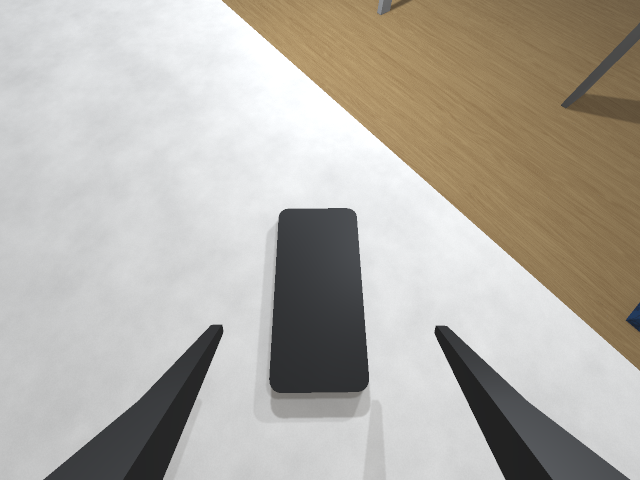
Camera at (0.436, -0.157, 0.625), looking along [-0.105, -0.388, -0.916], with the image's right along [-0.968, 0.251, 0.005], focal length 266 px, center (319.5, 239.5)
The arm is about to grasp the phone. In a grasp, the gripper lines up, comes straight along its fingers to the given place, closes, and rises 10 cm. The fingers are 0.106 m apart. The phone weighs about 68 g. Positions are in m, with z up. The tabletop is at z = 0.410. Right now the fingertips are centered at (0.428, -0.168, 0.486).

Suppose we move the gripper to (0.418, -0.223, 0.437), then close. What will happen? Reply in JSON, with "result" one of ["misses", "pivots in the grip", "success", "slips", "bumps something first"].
{"result": "misses"}

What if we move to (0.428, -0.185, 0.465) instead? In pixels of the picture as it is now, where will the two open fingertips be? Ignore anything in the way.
(231, 302) and (408, 303)

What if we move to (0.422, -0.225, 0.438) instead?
(243, 254) and (384, 255)
